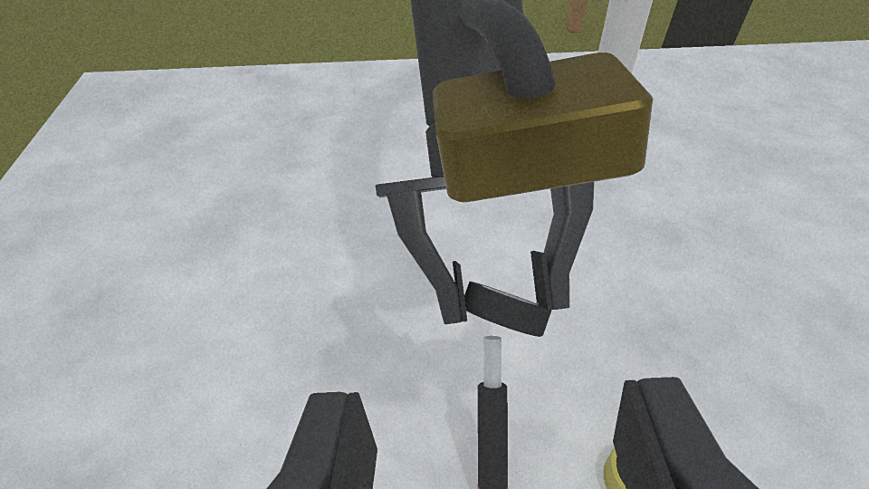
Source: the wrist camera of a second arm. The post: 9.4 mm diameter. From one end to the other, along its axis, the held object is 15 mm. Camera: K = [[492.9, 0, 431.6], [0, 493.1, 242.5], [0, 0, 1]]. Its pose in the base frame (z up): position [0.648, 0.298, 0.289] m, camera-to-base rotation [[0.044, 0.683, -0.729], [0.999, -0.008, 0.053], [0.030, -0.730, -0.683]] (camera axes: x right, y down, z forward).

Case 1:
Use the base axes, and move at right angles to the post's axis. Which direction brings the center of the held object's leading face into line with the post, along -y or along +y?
-y
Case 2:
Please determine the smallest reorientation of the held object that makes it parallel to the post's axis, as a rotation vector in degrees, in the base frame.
[15, 1, 13]
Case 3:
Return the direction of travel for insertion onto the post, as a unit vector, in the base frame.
[0.66, 0.00, -0.75]
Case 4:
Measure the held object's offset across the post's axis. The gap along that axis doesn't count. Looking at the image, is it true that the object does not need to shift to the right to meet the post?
Yes
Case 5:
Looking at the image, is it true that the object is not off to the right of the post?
No
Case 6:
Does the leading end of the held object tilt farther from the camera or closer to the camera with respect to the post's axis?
closer
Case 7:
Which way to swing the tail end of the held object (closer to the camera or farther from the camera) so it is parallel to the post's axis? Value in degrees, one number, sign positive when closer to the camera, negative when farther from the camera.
5.0
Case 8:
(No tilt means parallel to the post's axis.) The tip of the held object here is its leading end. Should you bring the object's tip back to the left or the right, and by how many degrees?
The right, 19.0°
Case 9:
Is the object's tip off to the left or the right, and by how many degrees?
The left, 19.0°
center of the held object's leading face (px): [501, 321]
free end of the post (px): [492, 337]
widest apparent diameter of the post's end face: 18 px
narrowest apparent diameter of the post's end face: 4 px
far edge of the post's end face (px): [492, 335]
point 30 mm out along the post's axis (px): [492, 281]
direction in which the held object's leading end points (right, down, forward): [-0.33, 0.94, -0.01]
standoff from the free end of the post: 8.8 mm
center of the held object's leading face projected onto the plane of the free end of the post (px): [501, 337]
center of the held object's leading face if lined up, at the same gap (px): [492, 321]
